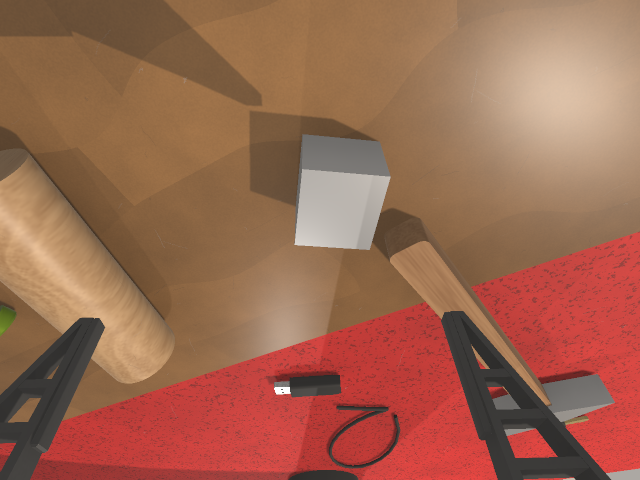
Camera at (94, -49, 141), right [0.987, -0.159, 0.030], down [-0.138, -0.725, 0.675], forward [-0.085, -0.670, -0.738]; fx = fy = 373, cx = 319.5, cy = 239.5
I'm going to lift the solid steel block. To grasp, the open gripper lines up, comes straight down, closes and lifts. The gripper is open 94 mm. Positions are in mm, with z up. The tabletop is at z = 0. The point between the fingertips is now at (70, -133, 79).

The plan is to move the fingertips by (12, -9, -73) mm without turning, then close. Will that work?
Yes.

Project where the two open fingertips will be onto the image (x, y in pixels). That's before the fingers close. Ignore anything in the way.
(208, 189) and (423, 188)

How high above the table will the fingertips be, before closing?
6 mm
